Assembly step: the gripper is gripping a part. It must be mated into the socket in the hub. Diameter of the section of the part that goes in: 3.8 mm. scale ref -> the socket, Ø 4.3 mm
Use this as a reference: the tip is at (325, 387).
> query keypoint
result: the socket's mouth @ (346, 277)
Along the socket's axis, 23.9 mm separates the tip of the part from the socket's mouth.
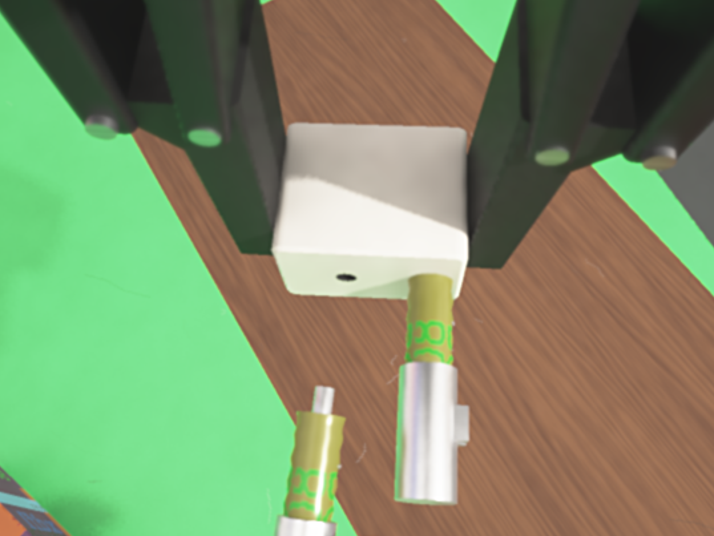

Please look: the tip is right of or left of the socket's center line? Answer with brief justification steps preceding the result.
Tip at (325, 387), socket at (346, 277)
Gap along the axis ≈ 23.9 mm
Pushed straight in, it lands at (334, 274)
Its miss has a component of 11.9 px left
Scale that way ≈ 4.71 px/mm
Offset = 11.9 / 4.71 = 2.5 mm
=> Left
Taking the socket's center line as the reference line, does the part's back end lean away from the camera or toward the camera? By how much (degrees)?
Away, 7 degrees
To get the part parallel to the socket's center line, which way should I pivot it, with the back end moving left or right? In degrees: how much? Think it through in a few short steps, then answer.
Tip at (325, 387)
20 mm back along its center line: (310, 495)
If it were straight, that would be at (315, 496)
The difference has a component of 5.9 px left
At about 5.38 px/mm, that's 5.9 / 5.38 = 1.1 mm
Its back end leans asin(1.1 / 20) = 3° that way, so its tip points right
=> Right, 3 degrees
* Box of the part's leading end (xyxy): [315, 386, 334, 389]
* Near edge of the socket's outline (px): (346, 273)
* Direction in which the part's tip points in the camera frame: [0.13, -0.94, 0.32]
